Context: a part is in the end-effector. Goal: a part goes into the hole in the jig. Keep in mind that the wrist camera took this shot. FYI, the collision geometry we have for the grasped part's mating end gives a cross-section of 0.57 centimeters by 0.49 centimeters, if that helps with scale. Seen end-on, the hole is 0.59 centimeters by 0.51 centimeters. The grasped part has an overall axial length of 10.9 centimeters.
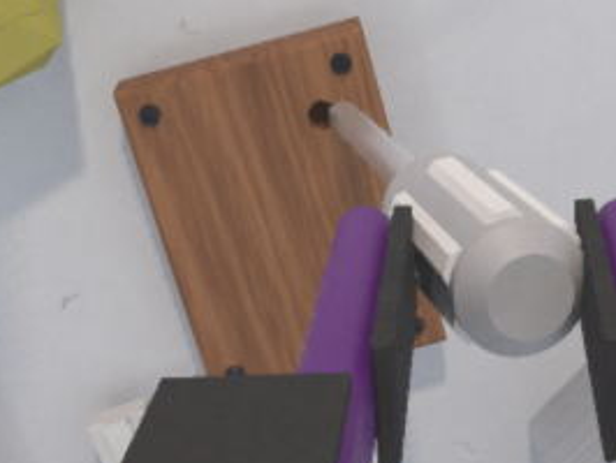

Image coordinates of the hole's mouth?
[322, 115]
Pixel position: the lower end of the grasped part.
[342, 114]
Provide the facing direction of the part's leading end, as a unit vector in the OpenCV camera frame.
[-0.25, -0.23, 0.94]
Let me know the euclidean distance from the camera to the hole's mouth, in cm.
25.9 cm
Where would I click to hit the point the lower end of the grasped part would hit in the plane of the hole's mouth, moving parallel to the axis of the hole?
[341, 111]
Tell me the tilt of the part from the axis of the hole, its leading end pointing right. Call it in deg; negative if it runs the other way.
-9
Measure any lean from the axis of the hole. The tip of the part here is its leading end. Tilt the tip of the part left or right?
Right
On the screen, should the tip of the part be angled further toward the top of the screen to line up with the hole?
Yes
